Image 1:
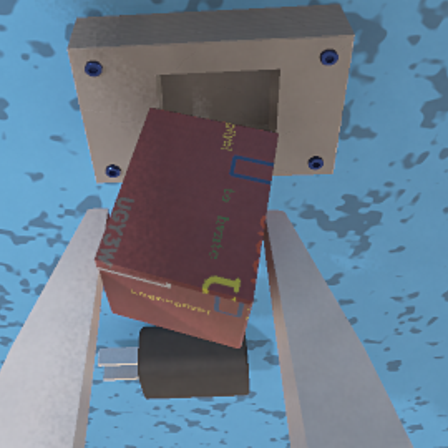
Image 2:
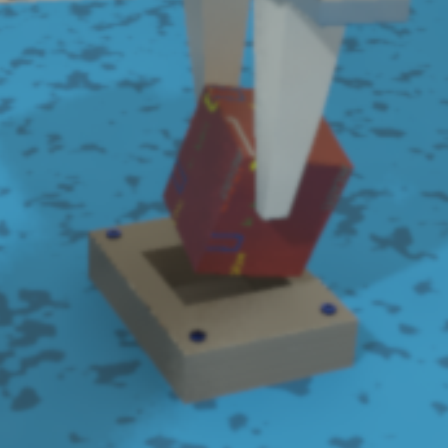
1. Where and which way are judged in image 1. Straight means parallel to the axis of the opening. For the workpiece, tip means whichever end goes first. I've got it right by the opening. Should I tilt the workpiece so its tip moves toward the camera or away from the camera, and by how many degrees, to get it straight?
Tip away from the camera, 11°
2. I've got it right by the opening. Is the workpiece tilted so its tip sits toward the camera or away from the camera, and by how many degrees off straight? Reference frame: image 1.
Tip toward the camera, 11°
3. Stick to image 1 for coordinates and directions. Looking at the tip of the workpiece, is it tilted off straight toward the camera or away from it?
Toward
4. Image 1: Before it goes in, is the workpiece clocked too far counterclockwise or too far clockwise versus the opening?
clockwise
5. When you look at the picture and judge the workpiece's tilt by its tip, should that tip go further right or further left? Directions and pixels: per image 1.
The tip should go further left.
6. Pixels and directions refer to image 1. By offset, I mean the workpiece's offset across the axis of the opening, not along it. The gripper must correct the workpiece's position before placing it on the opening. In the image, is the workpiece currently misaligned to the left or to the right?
To the left
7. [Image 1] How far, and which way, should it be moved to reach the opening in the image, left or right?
2.5 mm right
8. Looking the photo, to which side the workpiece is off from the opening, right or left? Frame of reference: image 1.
Left
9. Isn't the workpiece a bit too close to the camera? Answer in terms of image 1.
No
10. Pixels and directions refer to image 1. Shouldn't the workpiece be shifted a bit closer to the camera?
Yes
